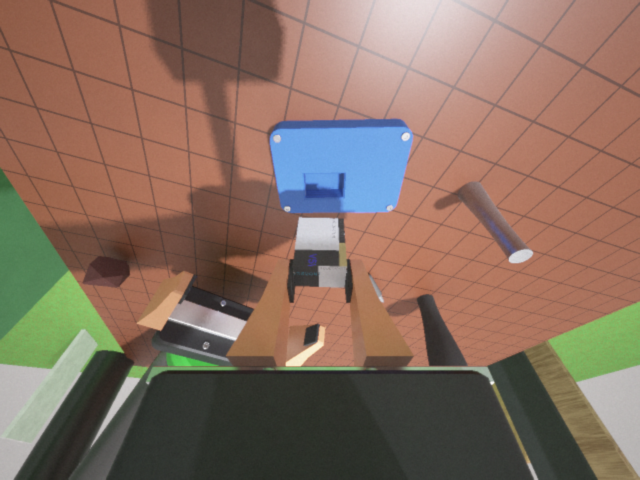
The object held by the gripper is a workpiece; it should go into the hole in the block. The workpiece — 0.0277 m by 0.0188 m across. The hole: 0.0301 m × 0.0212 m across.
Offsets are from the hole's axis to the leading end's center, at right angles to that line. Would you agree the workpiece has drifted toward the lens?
No
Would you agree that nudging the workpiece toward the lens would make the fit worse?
No
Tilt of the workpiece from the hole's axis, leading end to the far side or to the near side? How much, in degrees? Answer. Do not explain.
1° to the near side
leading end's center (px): (321, 229)
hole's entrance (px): (324, 186)
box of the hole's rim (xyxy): [303, 173, 344, 198]
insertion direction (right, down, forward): [0.02, -0.70, 0.72]
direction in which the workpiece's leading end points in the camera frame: [0.03, -0.71, 0.71]
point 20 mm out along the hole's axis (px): (323, 202)
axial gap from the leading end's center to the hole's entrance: 43.1 mm
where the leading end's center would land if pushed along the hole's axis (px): (322, 192)
